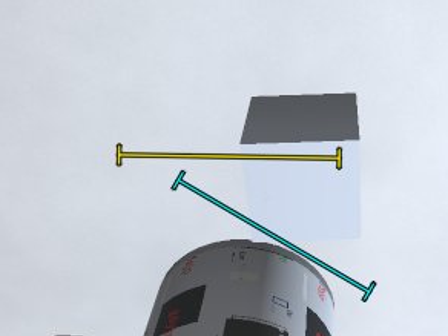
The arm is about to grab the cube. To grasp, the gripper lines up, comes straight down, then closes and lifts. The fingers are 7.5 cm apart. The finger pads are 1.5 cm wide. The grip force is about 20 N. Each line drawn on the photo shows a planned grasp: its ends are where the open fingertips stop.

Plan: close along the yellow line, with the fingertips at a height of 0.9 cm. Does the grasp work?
No
